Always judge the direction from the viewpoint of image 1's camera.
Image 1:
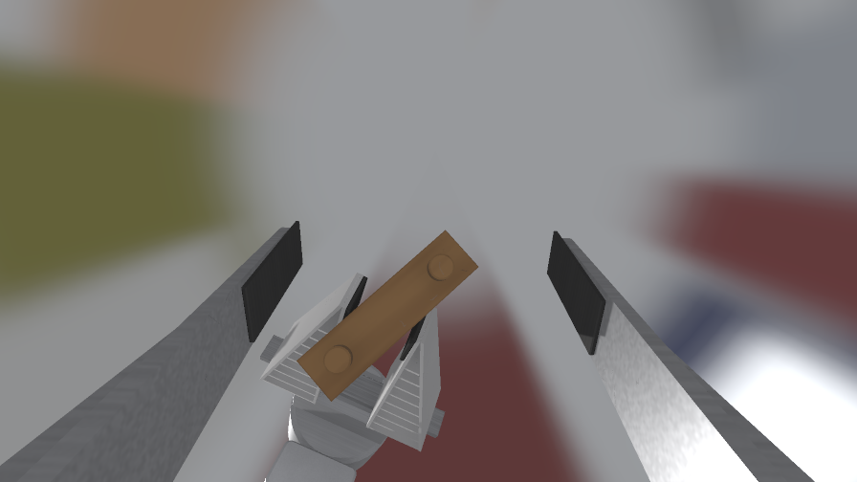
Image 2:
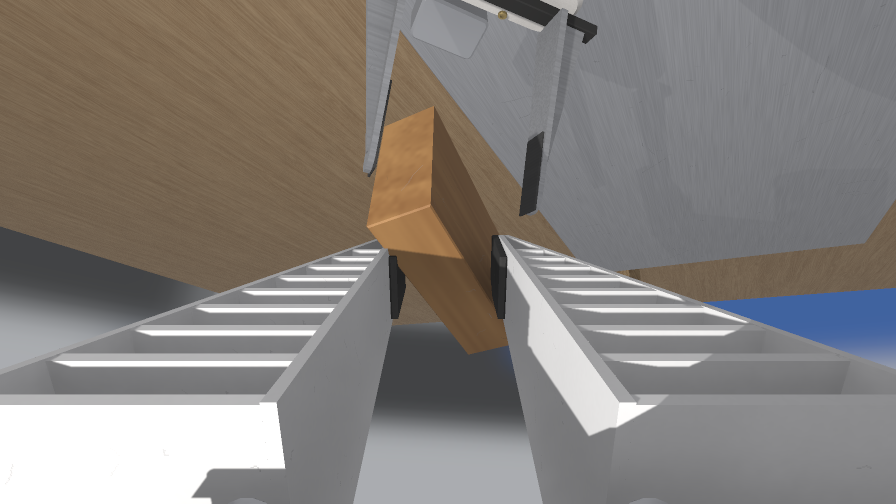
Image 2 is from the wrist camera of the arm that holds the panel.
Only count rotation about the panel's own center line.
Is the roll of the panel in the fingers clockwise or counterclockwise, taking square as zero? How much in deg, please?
Clockwise, 24 degrees

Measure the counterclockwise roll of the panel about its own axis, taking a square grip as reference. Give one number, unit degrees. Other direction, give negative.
-24

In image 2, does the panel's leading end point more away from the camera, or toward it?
Away

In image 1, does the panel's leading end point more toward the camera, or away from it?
Toward
